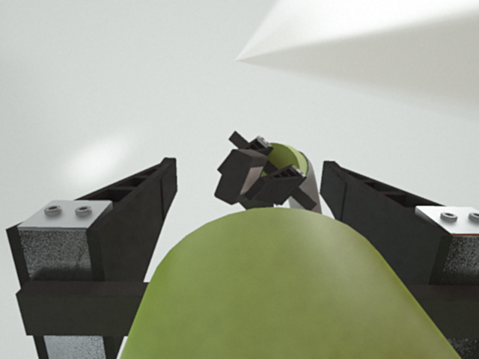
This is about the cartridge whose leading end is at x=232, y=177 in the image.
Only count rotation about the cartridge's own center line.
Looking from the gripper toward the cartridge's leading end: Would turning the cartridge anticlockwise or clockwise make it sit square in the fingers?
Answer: anticlockwise
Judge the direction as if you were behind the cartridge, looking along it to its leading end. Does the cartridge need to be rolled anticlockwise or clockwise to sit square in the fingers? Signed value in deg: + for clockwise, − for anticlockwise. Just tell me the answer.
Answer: -18
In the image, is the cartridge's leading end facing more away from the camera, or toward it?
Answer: toward
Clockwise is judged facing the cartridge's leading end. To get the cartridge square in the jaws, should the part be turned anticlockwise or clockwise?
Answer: clockwise
